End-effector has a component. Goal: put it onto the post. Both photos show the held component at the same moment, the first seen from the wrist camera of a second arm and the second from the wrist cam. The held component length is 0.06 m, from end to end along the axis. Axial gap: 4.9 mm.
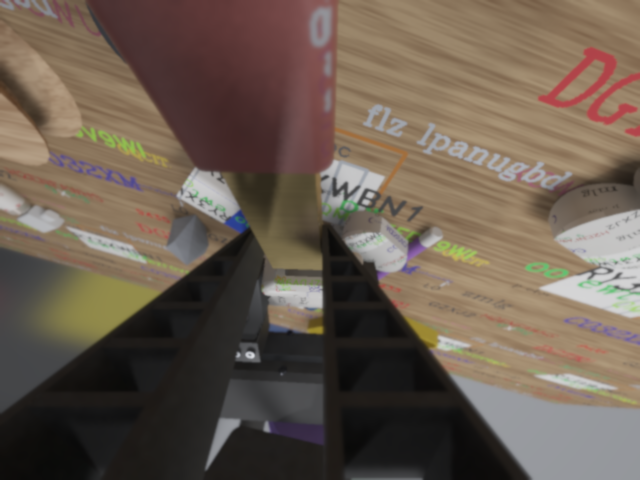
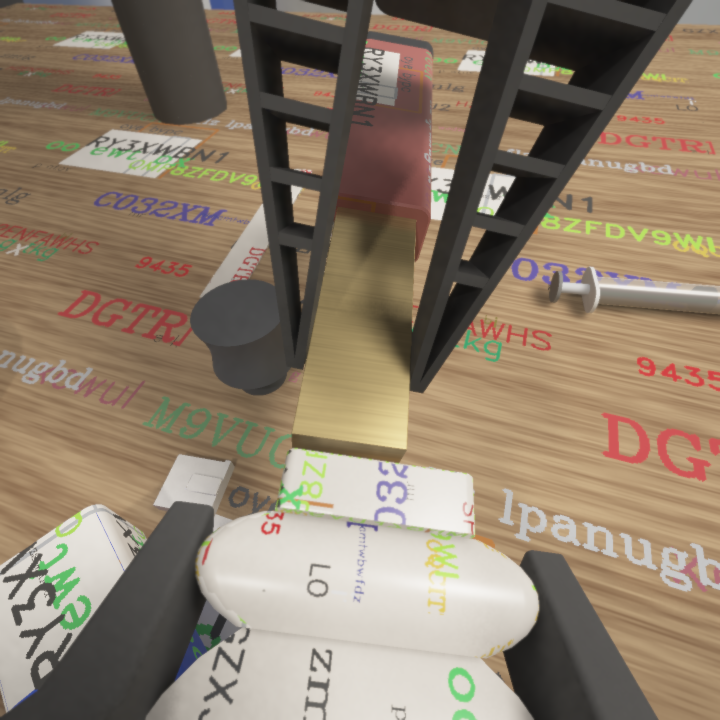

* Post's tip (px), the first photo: (298, 254)
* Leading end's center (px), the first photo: (311, 260)
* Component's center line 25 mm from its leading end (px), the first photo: (313, 278)
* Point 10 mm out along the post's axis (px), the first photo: (300, 263)
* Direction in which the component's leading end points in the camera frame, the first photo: [-0.02, -0.45, -0.89]
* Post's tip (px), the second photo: (346, 454)
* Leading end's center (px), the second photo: (372, 481)
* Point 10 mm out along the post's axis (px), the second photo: (339, 506)
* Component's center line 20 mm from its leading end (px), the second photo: (360, 604)
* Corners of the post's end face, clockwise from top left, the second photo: (291, 433), (407, 449), (393, 472), (292, 458)
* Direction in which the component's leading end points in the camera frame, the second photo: [0.11, -0.83, 0.55]
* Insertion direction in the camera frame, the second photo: [0.10, -0.83, 0.54]
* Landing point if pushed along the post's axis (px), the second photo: (374, 456)
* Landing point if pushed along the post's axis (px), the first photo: (310, 256)
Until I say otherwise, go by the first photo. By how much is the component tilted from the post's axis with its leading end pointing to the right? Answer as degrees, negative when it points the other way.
+1
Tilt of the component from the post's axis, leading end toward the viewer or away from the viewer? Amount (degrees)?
0 deg
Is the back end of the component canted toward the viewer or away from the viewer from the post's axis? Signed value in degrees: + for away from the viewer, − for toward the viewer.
0
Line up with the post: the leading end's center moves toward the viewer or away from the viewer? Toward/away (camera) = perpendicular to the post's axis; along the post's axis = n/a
Away
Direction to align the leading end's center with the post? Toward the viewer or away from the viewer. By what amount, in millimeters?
Away, 2.1 mm
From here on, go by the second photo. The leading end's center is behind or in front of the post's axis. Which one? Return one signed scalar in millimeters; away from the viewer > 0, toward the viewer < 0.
-0.3
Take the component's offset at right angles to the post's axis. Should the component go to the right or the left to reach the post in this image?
The left
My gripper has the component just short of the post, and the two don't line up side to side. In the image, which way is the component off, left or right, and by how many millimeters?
Right, 5.4 mm
